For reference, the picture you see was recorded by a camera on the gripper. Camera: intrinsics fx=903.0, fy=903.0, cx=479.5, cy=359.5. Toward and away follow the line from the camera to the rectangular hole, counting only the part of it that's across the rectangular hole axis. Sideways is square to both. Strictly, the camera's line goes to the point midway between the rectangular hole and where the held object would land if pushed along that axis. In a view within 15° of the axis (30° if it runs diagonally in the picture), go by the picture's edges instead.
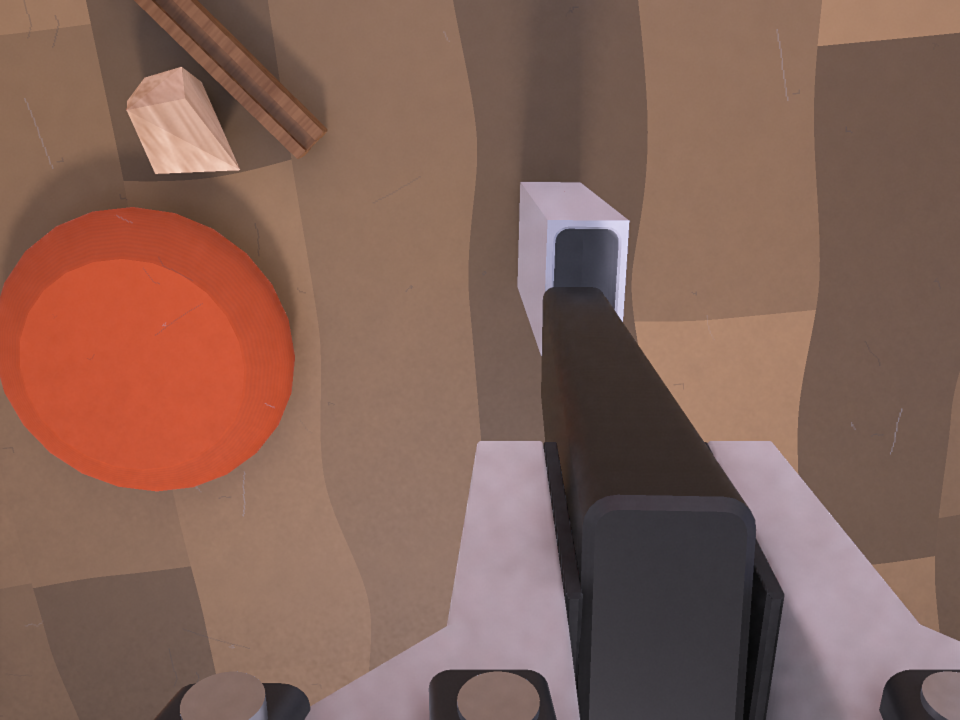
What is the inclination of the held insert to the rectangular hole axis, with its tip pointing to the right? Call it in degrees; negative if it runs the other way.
1
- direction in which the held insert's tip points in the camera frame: [0.04, -0.20, 0.98]
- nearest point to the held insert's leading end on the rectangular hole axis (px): (586, 293)
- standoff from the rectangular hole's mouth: 1.6 mm
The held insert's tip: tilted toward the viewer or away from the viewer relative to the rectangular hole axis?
away
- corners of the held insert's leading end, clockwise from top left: (546, 290), (600, 290), (596, 403), (544, 402)
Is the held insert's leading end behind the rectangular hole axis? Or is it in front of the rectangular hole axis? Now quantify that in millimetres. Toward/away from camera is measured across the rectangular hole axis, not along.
behind, 8.4 mm
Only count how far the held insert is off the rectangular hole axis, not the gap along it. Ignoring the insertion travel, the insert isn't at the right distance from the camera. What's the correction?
Bring it closer to the camera.
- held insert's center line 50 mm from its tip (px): (591, 413)
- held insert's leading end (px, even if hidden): (572, 347)
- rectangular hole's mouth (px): (584, 291)
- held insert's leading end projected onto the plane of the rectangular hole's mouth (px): (571, 345)
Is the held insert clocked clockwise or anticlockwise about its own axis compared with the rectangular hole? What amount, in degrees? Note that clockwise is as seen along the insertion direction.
anticlockwise, 1°
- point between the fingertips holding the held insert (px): (618, 547)
